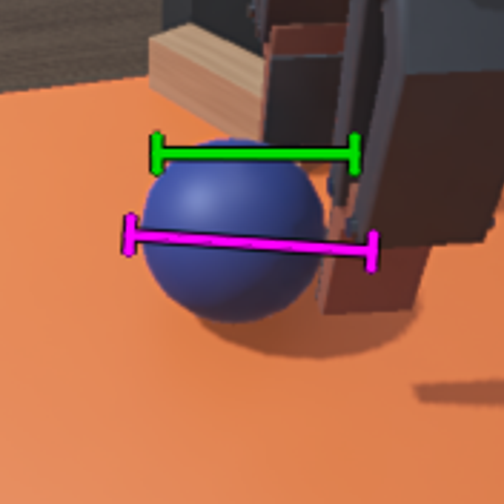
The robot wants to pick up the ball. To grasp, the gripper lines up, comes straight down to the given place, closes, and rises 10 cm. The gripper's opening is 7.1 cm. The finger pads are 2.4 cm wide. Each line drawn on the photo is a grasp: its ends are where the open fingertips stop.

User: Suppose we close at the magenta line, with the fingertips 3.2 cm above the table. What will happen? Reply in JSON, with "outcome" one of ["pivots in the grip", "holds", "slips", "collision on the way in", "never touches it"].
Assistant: {"outcome": "holds"}
